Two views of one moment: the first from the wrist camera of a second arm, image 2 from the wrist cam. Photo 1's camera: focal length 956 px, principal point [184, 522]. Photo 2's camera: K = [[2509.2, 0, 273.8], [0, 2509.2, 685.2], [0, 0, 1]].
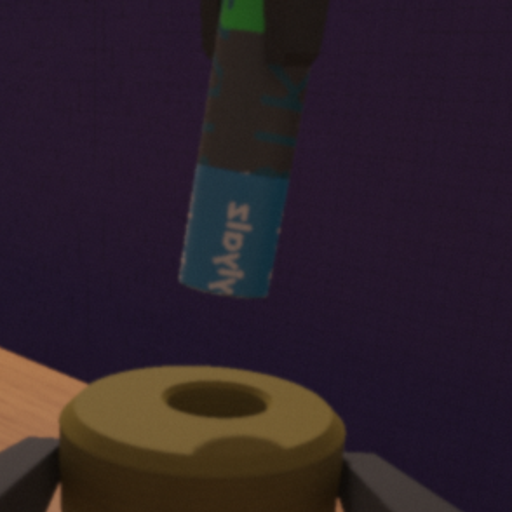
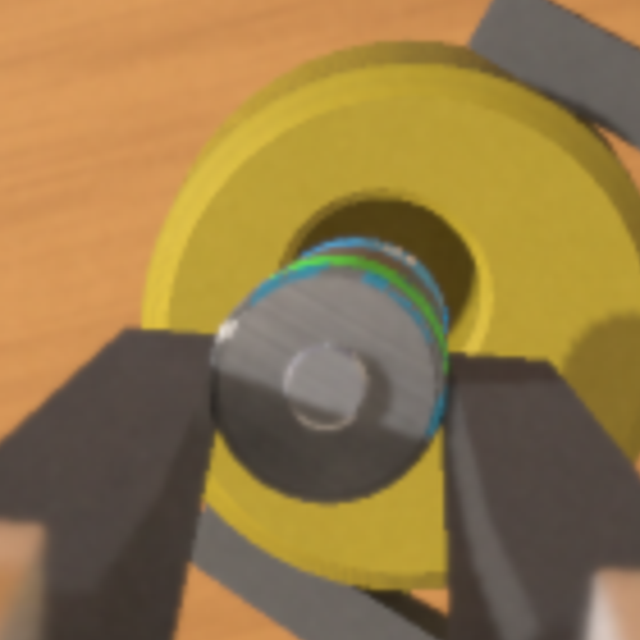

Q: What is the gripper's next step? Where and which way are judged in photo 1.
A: Swing the held battery's back end 7° left and 6° closer to the camera, pivoting on its tip. Shift the held battery 2.3 mm closer to the camera. Then push it straight in.
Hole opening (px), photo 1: [217, 398]
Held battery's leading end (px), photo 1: [222, 289]
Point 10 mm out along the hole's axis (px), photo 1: [220, 339]
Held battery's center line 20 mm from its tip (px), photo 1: [245, 157]
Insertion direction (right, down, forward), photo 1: [-0.04, 0.89, 0.45]
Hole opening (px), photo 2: [382, 298]
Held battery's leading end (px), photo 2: [357, 330]
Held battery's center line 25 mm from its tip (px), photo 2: [344, 354]
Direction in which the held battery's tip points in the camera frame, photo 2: [0.07, -0.20, 0.98]
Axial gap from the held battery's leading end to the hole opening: 17.4 mm
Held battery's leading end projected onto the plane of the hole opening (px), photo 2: [359, 286]
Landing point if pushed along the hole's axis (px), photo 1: [216, 393]
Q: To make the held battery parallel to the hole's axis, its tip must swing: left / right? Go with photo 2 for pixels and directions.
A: Left
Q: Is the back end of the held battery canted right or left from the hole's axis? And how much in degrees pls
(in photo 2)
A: 2° left
